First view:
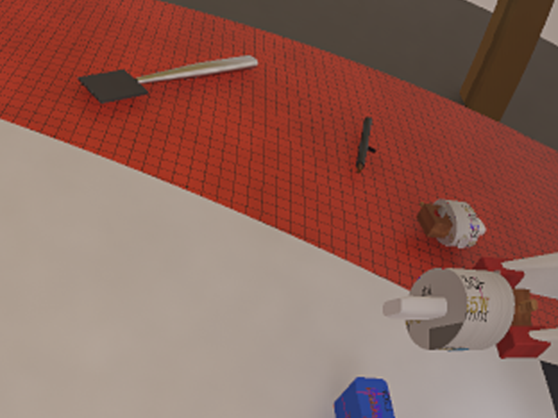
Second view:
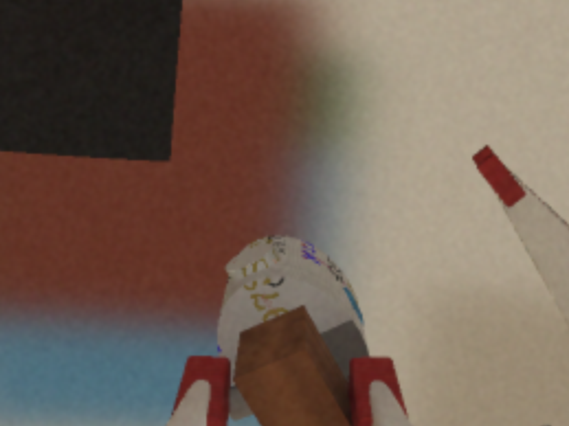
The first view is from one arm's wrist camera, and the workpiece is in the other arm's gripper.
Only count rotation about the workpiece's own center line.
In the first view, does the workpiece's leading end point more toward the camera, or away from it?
toward
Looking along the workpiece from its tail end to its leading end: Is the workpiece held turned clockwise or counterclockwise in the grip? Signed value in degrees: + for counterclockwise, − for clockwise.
27
